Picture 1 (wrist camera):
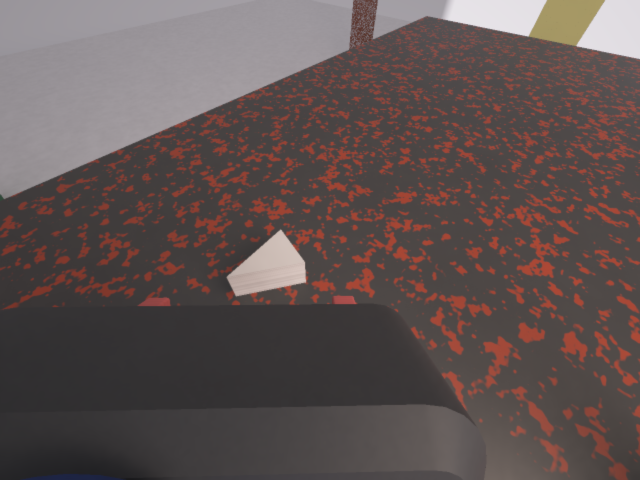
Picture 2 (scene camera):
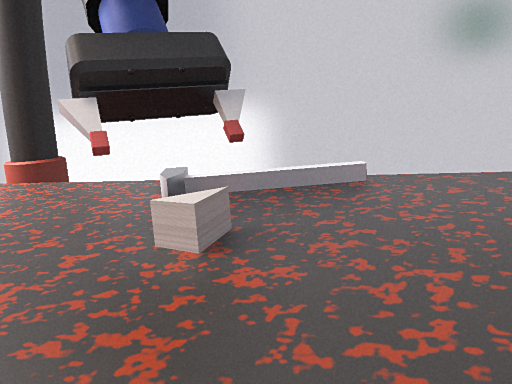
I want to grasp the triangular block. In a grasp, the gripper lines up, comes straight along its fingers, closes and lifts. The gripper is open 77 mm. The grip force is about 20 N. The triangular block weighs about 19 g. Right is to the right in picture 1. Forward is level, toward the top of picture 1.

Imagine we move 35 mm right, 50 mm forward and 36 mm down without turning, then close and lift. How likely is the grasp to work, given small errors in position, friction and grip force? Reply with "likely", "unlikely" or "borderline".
unlikely

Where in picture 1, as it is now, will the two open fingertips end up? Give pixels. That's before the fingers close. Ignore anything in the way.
(266, 261) and (376, 260)

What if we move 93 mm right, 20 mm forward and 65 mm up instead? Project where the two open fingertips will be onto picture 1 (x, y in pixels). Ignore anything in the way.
(385, 169) and (605, 169)
